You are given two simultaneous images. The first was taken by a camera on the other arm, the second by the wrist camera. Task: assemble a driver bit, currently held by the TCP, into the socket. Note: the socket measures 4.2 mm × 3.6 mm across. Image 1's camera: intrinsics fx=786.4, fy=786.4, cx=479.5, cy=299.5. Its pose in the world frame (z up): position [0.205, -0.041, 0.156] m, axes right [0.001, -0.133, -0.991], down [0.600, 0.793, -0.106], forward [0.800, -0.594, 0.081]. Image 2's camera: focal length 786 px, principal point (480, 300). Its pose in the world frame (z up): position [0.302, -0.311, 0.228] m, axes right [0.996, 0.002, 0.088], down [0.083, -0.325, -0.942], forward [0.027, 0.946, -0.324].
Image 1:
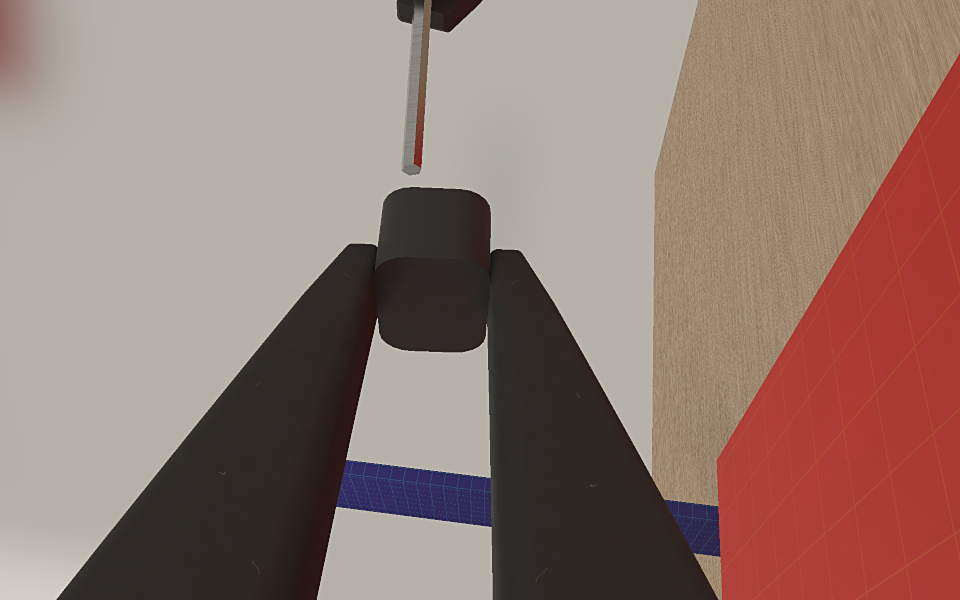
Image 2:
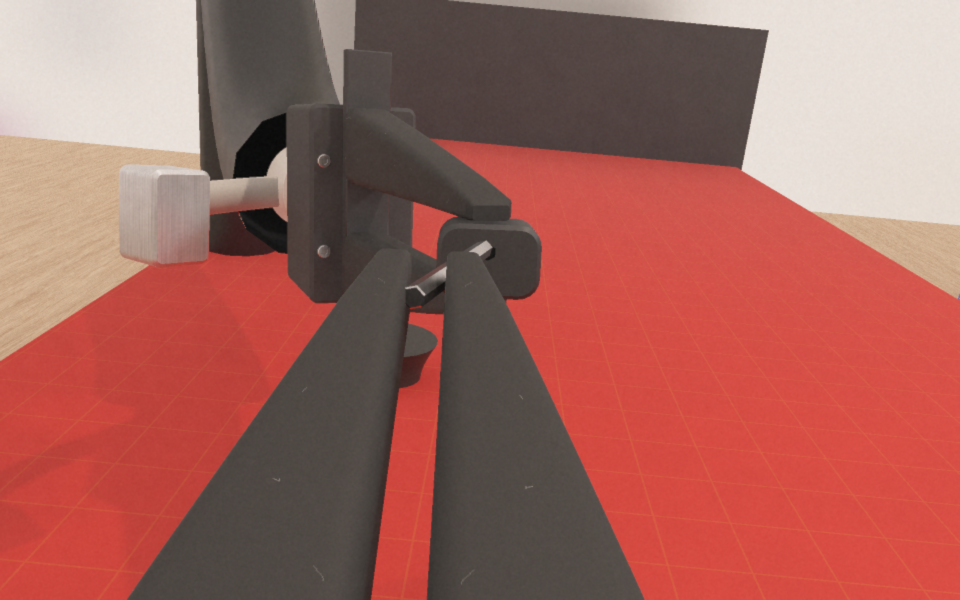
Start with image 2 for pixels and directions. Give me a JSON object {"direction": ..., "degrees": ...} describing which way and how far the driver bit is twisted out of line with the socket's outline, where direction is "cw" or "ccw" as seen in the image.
{"direction": "cw", "degrees": 15.1}
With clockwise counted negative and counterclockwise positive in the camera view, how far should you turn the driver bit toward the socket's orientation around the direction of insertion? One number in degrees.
+15.1°
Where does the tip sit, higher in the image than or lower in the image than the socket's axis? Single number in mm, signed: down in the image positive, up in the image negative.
-3.0
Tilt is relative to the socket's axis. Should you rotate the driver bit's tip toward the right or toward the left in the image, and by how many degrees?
Toward the left, 12.6°
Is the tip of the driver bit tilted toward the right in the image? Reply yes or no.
yes
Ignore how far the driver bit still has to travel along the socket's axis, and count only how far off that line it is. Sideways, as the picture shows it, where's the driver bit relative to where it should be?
Too far left
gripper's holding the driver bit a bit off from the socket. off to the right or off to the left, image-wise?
to the left
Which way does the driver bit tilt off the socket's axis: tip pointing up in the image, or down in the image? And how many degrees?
0.8 degrees down
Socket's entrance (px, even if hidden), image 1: (422, 233)
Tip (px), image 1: (411, 170)
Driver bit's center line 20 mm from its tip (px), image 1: (416, 84)
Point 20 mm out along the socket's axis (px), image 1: (429, 155)
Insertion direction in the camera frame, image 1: [-0.02, 0.79, -0.61]
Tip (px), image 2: (484, 248)
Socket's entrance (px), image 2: (487, 252)
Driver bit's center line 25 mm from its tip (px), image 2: (458, 266)
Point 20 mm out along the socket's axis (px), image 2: (490, 266)
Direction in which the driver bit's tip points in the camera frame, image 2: [0.19, -0.19, 0.96]
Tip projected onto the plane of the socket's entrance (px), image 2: (482, 239)
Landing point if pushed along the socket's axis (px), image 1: (405, 227)
